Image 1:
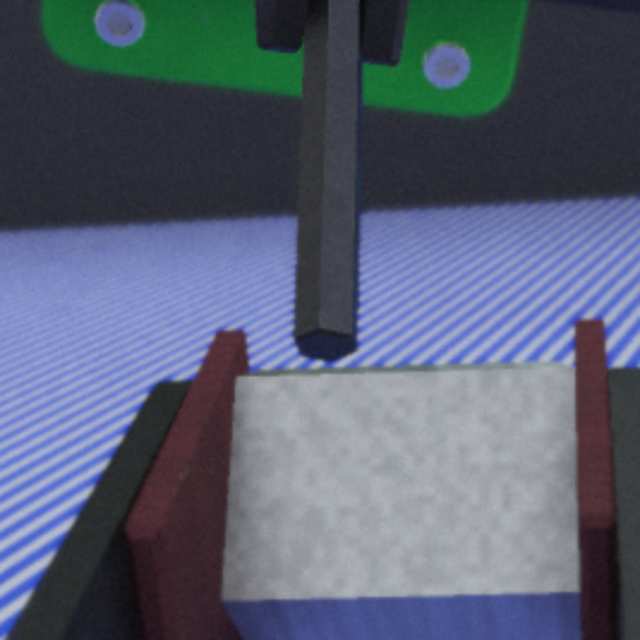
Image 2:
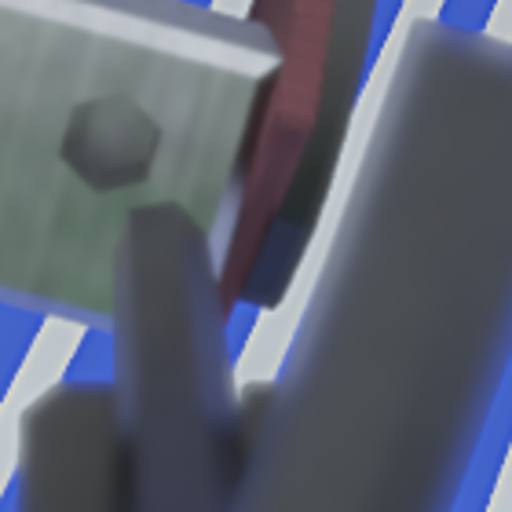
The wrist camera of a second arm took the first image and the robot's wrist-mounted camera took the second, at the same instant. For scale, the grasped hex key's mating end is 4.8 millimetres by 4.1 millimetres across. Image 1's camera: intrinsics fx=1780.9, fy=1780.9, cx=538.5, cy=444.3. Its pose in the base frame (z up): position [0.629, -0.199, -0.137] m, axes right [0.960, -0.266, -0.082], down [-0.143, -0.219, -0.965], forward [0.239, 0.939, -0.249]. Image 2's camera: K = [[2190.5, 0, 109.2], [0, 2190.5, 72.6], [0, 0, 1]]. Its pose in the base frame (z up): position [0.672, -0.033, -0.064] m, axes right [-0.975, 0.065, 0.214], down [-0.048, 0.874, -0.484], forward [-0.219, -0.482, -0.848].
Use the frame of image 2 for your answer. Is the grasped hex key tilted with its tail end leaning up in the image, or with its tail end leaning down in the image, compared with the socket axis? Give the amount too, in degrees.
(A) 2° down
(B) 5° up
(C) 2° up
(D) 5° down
A

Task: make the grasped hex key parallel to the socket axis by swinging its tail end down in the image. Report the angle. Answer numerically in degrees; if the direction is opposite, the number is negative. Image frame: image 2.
-2

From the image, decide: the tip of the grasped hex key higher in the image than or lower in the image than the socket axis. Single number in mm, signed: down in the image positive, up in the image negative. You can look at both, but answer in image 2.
4.0

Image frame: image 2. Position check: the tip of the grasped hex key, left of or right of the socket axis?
Right

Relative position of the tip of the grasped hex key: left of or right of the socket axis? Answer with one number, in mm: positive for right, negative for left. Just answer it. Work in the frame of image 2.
2.5
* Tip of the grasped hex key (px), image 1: (325, 348)
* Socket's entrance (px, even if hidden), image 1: (368, 404)
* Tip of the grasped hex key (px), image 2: (160, 243)
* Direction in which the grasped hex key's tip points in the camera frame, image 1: [0.03, 0.89, -0.45]
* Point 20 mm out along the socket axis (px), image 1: (376, 151)
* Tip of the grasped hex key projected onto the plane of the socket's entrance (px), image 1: (322, 426)
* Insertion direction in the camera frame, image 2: [0.01, -0.14, 0.99]
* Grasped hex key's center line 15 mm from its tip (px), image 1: (330, 170)
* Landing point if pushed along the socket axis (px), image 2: (158, 217)
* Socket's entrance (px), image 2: (110, 143)
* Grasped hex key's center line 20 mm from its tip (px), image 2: (171, 365)
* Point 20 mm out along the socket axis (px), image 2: (106, 224)

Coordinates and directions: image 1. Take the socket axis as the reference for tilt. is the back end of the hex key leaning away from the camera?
yes
